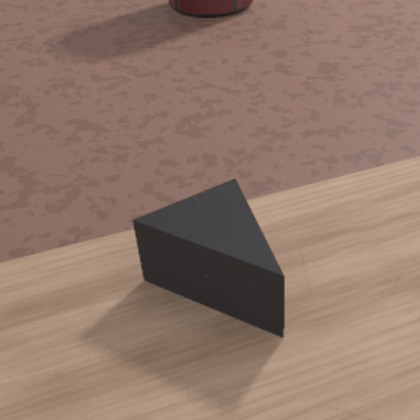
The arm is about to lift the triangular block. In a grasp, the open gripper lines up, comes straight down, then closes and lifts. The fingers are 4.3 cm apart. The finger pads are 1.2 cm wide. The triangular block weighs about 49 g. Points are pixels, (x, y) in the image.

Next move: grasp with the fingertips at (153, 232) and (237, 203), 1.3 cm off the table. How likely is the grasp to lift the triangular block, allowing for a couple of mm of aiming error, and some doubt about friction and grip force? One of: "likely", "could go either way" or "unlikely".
unlikely
